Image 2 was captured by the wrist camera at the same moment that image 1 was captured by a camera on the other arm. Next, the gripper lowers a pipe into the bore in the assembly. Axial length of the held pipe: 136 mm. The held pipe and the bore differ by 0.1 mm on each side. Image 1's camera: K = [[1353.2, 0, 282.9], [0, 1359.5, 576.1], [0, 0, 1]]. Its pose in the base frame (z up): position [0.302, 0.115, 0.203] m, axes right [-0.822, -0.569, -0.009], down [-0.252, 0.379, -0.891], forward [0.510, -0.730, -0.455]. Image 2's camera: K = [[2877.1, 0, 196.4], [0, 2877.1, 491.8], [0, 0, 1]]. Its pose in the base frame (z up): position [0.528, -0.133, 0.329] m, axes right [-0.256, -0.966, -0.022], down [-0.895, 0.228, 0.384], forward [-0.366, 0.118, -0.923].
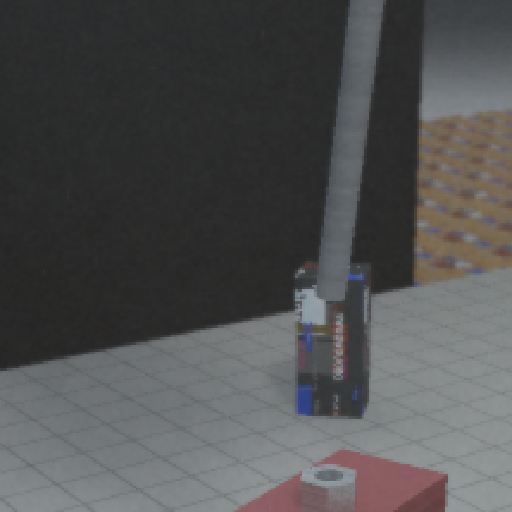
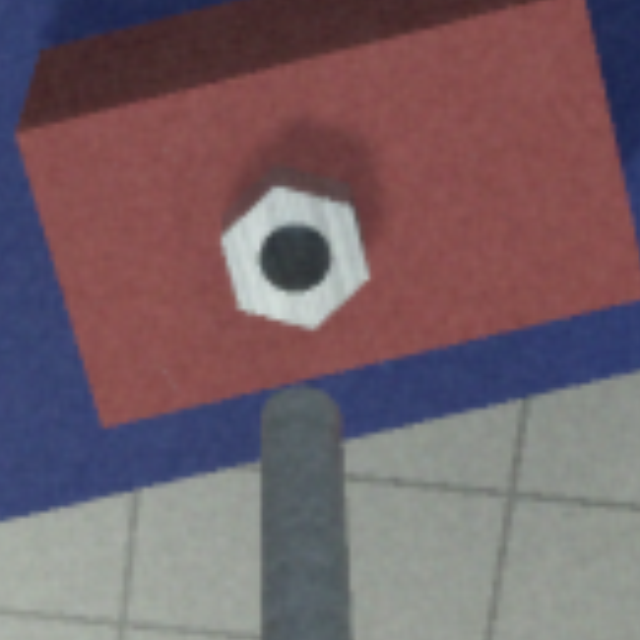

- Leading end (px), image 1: (330, 296)
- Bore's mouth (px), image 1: (328, 475)
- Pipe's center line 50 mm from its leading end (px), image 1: (362, 42)
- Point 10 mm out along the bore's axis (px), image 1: (329, 432)
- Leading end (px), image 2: (300, 421)
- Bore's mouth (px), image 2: (295, 258)
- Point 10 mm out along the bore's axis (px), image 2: (296, 294)
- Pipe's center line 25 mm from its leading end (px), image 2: (305, 608)
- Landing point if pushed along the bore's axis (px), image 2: (295, 258)
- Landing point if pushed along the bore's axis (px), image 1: (328, 475)
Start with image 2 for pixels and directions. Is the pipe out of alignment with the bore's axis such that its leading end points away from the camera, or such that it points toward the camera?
Toward
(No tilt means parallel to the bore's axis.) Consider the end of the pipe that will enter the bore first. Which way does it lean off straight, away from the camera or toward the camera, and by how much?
Toward the camera, 9.3°
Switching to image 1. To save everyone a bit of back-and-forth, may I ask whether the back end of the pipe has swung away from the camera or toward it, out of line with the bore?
Toward
